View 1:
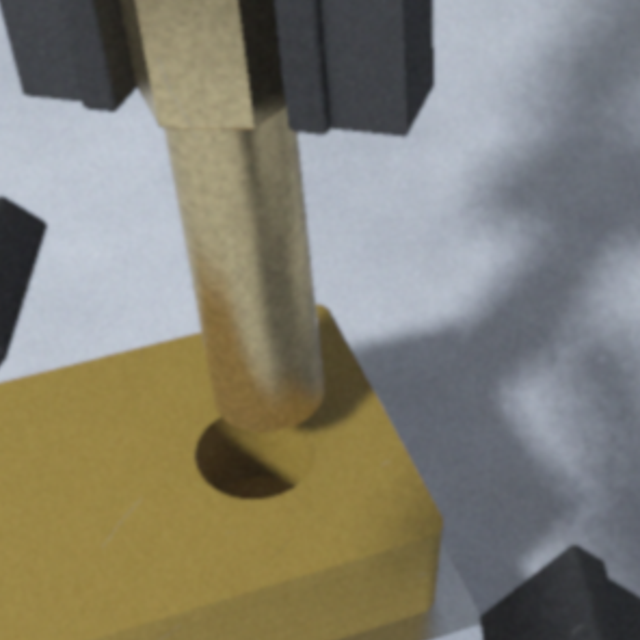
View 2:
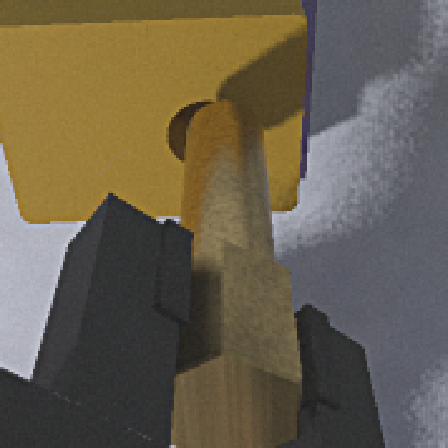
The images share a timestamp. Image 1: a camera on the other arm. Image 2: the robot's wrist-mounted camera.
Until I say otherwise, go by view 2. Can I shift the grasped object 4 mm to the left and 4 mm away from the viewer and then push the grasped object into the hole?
Not yet. Tilt the grasped object's tail end 2.3° to the right and 5.3° away from the viewer, pivoting on its leading end. Then make that move, and guide it straight in.
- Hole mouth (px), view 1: (255, 452)
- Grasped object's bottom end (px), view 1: (268, 392)
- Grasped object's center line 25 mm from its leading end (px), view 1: (249, 260)
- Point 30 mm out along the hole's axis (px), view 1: (245, 308)
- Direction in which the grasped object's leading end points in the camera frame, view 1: [0.09, 0.76, 0.64]
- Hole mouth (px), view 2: (206, 136)
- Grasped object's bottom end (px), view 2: (225, 136)
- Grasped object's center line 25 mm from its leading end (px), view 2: (225, 201)
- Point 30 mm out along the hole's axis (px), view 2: (211, 222)
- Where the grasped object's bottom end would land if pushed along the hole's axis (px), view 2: (224, 118)
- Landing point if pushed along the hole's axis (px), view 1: (270, 424)
